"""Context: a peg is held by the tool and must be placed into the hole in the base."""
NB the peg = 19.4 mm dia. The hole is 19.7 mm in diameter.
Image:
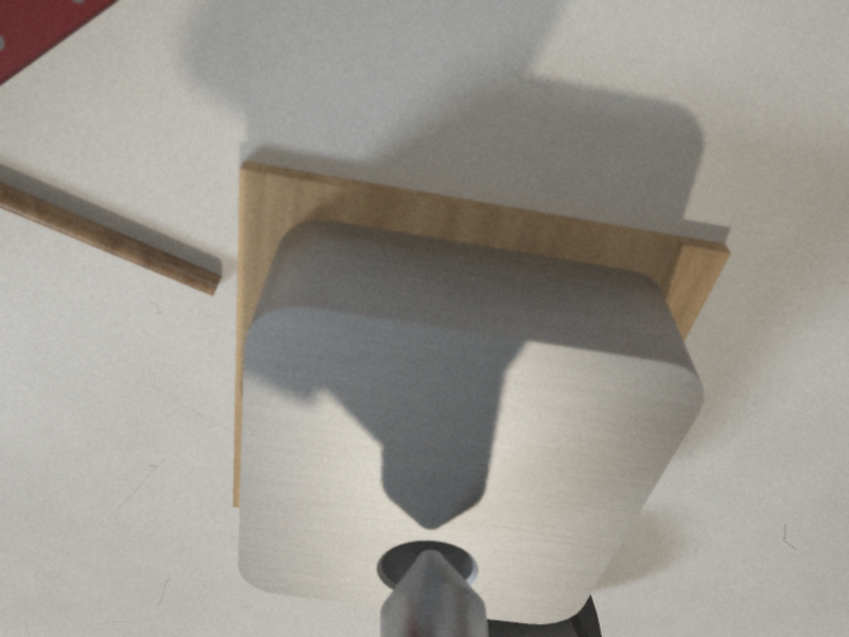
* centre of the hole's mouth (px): (427, 570)
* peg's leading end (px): (430, 556)
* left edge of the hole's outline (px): (381, 569)
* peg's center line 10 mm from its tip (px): (432, 604)
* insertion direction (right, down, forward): [0.02, -0.61, 0.79]
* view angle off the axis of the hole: 58 degrees
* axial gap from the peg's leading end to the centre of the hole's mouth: 0.45 cm
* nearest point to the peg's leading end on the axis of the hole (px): (427, 589)
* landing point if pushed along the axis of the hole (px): (430, 536)
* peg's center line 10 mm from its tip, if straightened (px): (429, 604)
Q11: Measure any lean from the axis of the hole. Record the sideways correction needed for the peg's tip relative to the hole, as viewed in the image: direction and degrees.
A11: Right, 3°
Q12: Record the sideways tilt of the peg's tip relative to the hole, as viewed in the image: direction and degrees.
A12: Left, 3°
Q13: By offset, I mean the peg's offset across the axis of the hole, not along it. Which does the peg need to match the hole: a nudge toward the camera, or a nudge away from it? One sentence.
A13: It needs a nudge away from the camera.
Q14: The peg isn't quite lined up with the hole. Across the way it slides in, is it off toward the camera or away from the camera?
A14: toward
